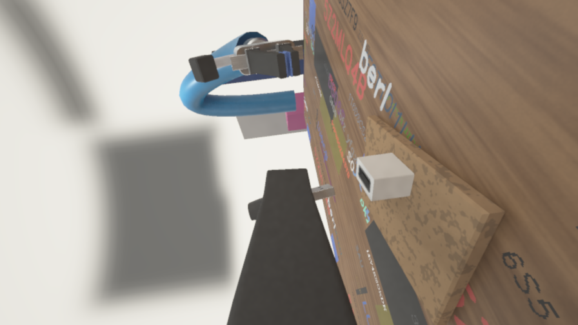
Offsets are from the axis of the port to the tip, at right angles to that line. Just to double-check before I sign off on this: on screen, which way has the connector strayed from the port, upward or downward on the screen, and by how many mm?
Downward, 3 mm
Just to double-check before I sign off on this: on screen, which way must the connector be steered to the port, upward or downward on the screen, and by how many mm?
Upward, 3 mm
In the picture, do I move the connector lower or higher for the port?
Move it higher in the picture.
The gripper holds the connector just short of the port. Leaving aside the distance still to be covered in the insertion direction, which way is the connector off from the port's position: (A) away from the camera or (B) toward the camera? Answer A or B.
A
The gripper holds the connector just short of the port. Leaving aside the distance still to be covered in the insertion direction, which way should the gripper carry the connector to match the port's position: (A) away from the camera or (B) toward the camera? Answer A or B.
B
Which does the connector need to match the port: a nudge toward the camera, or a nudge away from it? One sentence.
It needs a nudge toward the camera.
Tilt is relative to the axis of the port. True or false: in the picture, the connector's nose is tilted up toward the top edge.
True
